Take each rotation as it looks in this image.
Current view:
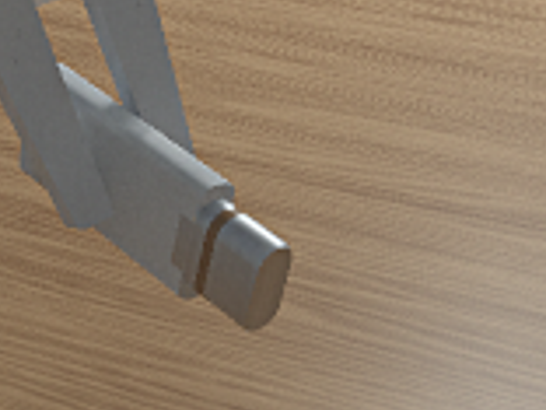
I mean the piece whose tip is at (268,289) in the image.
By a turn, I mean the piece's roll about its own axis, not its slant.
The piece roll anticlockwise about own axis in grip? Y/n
No
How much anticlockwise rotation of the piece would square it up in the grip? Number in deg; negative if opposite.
17
